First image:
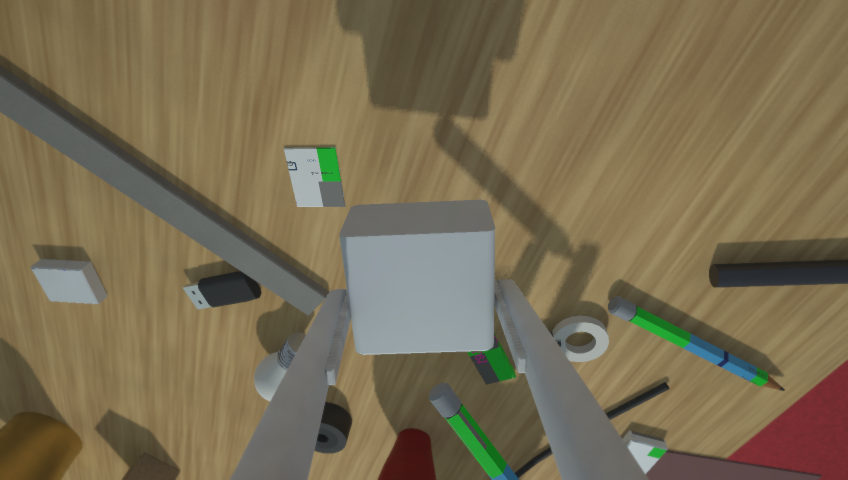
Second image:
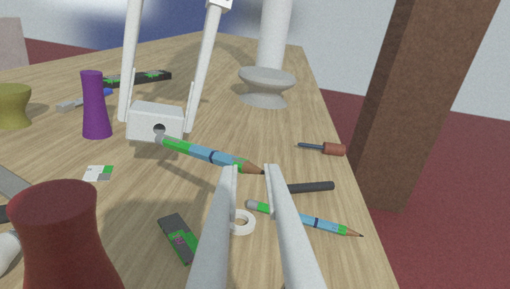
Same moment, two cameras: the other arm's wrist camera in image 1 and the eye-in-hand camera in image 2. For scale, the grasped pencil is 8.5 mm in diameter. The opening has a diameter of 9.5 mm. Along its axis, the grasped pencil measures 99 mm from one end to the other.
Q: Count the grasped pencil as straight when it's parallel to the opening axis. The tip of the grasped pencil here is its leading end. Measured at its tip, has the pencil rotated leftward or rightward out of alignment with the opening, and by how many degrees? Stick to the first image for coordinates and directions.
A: Leftward, 31°
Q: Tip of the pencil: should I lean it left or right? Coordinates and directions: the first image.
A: Right.
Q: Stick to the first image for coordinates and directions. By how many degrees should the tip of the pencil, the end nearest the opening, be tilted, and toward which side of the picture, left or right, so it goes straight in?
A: 31° to the right
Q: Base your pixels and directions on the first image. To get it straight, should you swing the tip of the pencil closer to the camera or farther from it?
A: closer
